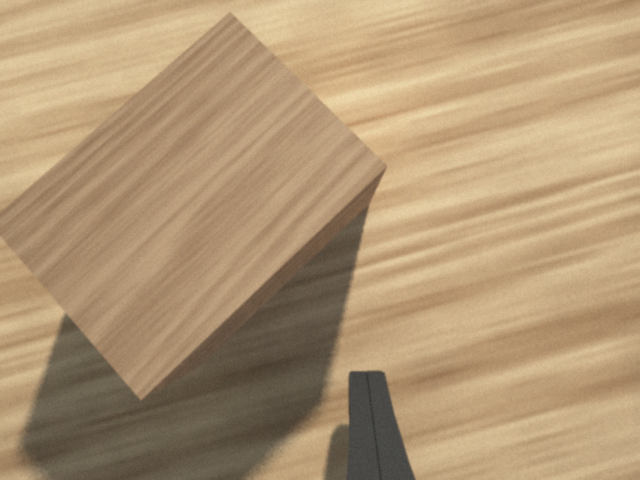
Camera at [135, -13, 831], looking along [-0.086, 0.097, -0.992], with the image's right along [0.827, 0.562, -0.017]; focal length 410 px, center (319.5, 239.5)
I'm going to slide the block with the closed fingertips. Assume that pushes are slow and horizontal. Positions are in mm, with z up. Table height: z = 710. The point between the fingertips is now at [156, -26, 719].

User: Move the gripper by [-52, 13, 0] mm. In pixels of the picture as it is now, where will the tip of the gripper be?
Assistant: [235, 229]

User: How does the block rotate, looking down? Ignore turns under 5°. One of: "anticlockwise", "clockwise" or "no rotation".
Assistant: no rotation
